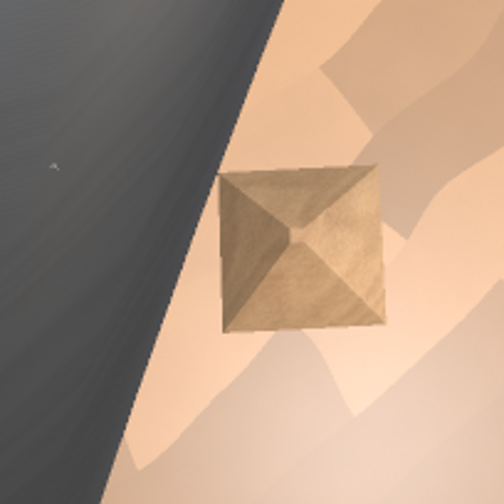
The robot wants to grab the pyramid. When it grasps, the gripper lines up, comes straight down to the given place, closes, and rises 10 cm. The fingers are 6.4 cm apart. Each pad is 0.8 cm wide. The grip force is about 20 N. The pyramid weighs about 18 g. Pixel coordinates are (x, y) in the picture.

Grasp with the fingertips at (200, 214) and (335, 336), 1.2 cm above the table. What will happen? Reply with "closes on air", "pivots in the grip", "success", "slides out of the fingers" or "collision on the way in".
slides out of the fingers
